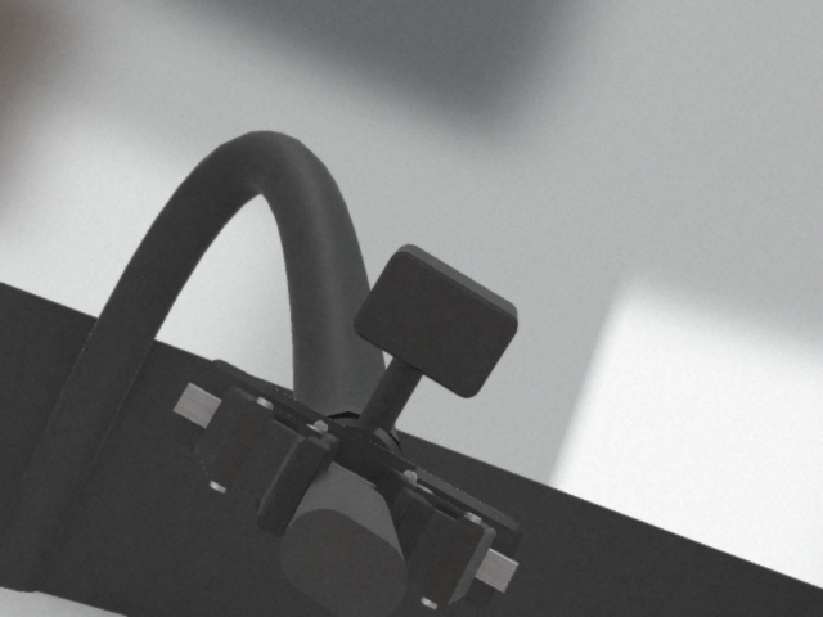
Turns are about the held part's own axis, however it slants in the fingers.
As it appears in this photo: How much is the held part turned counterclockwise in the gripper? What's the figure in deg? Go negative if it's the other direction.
-4

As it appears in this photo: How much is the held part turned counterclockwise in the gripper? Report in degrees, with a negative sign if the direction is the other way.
-4

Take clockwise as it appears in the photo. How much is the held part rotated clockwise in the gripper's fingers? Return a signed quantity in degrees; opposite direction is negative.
4

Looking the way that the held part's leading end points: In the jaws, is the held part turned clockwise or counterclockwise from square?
Counterclockwise
